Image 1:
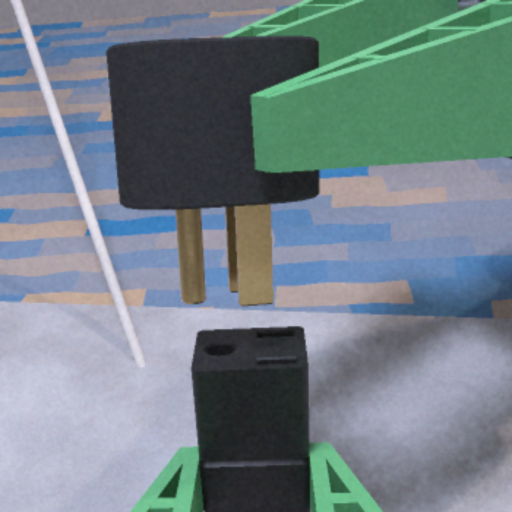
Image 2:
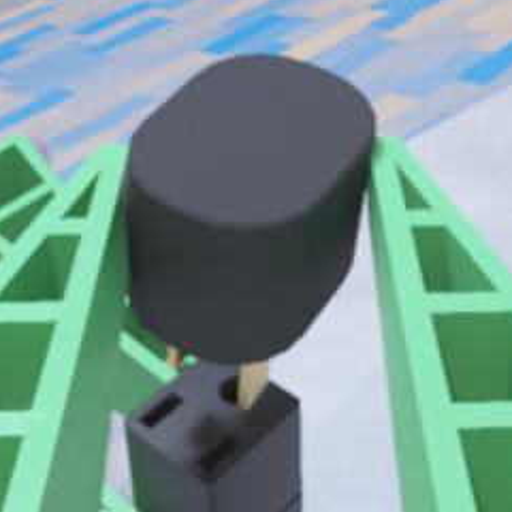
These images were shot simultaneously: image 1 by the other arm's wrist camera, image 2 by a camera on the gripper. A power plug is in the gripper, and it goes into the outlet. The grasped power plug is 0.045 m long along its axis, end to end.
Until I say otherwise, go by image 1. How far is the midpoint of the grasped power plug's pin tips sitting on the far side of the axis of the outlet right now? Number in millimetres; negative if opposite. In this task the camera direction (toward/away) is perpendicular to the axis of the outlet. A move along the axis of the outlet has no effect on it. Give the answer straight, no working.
1.4
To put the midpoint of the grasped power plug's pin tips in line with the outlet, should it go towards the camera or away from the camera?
Towards
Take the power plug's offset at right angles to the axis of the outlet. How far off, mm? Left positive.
4.5 mm
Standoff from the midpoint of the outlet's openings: 9.8 mm
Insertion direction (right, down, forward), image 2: [0.04, 0.86, 0.51]
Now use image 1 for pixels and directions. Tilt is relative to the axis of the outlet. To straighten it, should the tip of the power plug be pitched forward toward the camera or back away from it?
The tip should be pitched back away from the camera.
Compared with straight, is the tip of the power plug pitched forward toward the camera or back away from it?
The tip is pitched forward toward the camera.
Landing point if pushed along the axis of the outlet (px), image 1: (227, 346)
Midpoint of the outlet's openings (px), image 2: (212, 411)
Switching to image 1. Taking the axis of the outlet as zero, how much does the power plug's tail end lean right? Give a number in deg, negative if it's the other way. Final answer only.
1
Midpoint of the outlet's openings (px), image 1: (249, 347)
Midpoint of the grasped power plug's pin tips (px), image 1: (224, 299)
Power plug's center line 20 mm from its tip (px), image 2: (243, 264)
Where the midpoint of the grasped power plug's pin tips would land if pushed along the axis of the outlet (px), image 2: (237, 398)
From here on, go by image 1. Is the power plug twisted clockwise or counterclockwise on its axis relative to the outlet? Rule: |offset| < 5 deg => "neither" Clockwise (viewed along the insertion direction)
Counterclockwise
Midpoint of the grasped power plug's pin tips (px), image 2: (235, 353)
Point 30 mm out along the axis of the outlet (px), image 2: (202, 265)
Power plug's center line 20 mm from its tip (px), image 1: (219, 193)
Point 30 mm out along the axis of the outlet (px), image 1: (242, 195)
